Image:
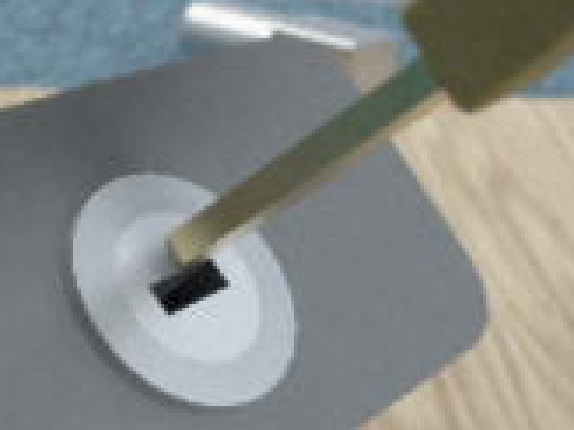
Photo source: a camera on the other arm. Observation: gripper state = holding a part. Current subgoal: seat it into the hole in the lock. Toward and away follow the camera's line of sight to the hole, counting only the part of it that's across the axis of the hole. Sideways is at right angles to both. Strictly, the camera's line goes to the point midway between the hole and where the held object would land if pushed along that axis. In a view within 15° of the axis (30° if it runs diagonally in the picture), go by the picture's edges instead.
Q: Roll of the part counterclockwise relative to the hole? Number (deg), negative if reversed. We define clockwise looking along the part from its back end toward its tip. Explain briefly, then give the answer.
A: Across its tip, its midline runs from (174, 238) to (190, 267)
Matched to the hole, that would run from (174, 238) to (190, 267)
So it's rolled about 0°
=> 0

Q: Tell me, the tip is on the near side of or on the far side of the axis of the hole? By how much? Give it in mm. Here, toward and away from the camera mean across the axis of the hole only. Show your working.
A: Tip at (182, 253), hole at (190, 286)
Gap along the axis ≈ 0.3 mm
Pushed straight in, it lands at (180, 254)
Its miss has a component of 13.1 px to the far side
Scale that way ≈ 8.74 px/mm
Offset = 13.1 / 8.74 = 1.5 mm
=> 1.5 mm to the far side

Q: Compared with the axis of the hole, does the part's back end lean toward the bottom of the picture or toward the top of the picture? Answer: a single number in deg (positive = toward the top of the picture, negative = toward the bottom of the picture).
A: -4

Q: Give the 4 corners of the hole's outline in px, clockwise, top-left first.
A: (147, 286), (211, 256), (230, 286), (167, 317)

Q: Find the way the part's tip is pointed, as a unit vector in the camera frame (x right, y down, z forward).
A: [-0.73, 0.43, 0.54]

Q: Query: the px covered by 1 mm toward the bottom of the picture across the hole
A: 12.6

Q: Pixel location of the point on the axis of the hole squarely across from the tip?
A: (192, 284)
